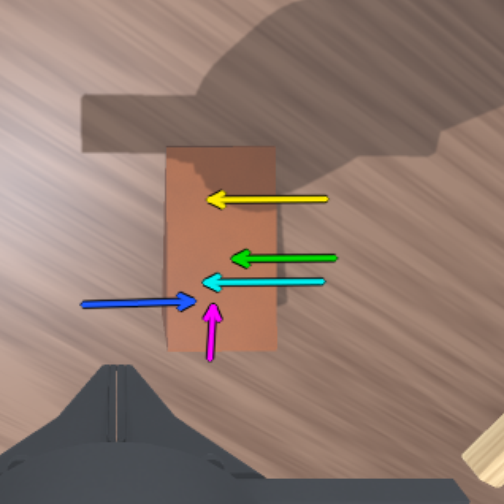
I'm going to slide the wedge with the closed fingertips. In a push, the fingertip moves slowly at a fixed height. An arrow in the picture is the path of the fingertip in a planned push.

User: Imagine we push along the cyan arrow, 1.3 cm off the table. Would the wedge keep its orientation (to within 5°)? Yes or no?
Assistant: No
